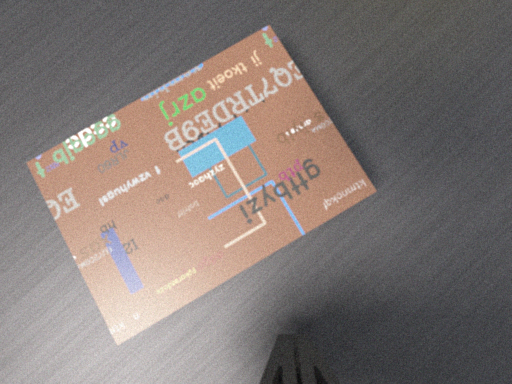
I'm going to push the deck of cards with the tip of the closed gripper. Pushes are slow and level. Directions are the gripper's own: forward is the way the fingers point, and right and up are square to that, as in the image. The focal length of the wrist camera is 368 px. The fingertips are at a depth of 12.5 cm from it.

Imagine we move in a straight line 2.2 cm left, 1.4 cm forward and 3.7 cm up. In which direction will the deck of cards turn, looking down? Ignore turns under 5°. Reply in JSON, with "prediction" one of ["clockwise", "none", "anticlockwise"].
{"prediction": "none"}
